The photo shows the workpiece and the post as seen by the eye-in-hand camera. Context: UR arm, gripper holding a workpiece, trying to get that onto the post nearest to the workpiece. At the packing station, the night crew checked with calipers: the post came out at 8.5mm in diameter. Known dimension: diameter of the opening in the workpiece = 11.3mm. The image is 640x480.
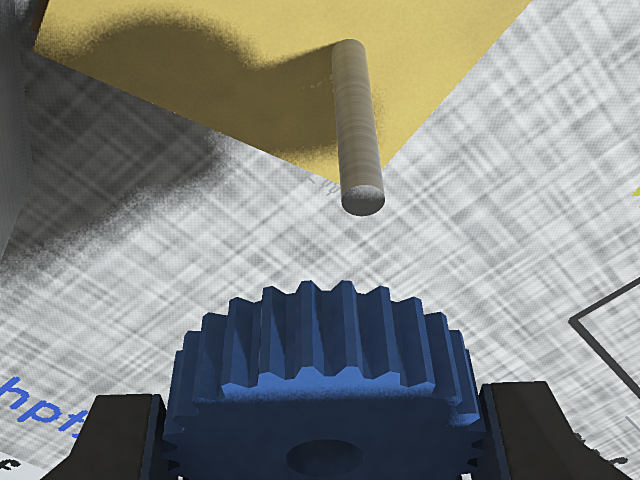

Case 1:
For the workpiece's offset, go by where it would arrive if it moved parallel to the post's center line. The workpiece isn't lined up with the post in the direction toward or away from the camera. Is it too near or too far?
Too far
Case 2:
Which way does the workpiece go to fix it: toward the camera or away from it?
Toward the camera, 1.0 mm.
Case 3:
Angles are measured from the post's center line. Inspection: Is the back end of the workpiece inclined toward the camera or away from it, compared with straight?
The back end is inclined 3° toward the camera.
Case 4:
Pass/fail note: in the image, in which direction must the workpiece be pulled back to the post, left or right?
Right
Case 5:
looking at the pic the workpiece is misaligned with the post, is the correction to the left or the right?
to the right
